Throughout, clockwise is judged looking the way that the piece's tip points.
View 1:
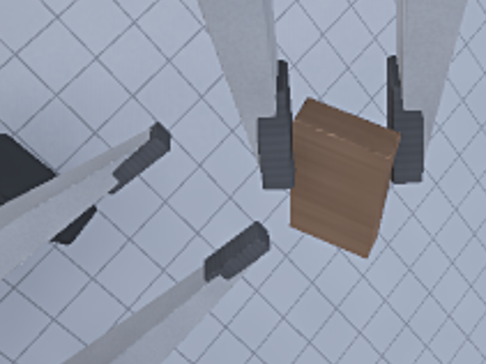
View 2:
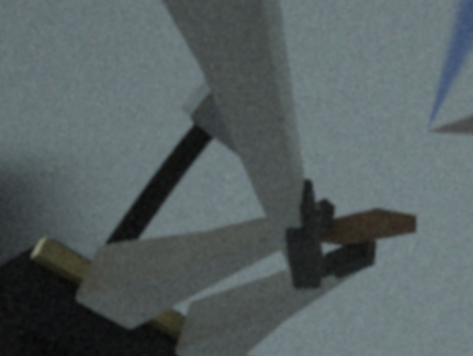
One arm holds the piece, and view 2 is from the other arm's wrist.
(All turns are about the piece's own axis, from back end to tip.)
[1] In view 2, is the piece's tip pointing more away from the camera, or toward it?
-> toward
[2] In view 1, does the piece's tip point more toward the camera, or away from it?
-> away
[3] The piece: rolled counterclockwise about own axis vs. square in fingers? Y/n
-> no
